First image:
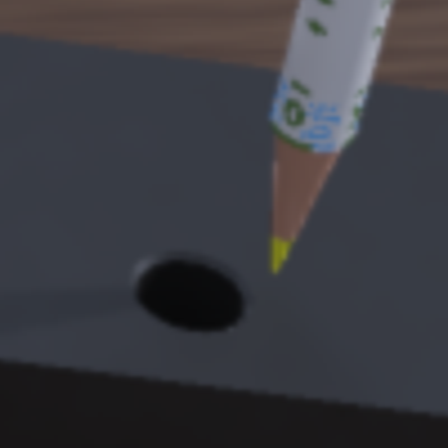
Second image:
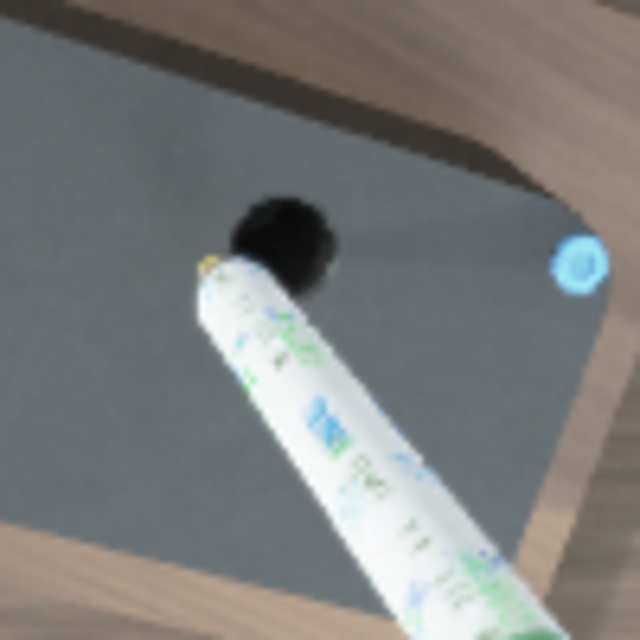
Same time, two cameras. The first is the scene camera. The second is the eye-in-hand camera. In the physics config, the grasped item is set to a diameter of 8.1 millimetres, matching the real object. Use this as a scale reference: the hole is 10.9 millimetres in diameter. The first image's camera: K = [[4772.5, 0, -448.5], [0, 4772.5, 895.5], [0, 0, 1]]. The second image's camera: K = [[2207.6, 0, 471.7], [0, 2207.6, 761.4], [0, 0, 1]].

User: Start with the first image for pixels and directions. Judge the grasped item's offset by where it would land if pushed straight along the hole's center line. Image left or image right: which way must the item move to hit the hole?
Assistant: Image left
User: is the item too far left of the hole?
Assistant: no
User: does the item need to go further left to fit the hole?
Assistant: yes
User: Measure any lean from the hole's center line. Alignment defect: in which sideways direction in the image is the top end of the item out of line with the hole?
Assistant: Left
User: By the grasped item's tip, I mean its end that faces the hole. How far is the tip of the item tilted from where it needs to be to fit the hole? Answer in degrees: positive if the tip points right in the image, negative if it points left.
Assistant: +2°
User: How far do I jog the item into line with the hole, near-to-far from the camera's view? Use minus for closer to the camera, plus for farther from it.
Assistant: -4.9 mm
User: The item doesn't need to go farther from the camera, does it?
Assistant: No, it doesn't.
